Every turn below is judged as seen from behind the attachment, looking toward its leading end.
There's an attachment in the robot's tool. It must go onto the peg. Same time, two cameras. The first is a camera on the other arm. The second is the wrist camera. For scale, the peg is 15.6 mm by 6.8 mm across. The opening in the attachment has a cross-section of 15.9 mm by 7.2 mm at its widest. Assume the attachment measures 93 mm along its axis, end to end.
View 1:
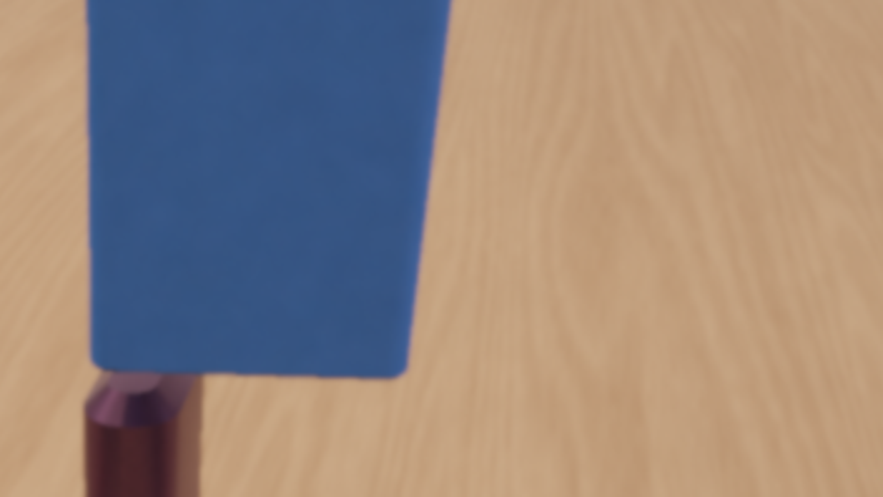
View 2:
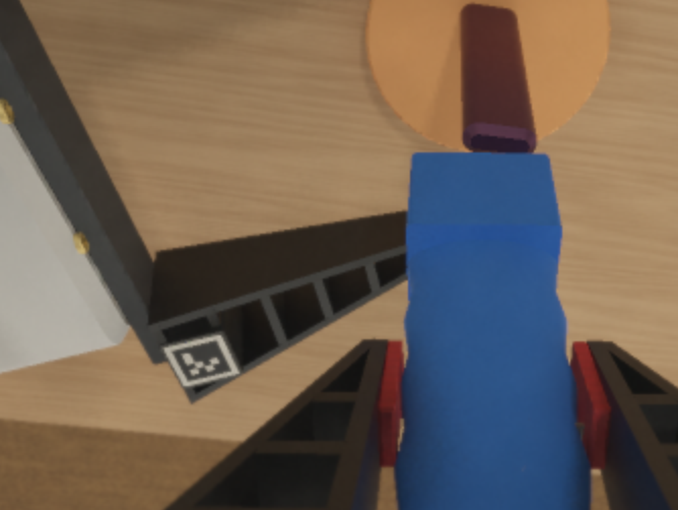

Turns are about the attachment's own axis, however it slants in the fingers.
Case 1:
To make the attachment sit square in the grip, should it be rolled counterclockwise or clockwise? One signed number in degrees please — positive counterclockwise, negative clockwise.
0.0
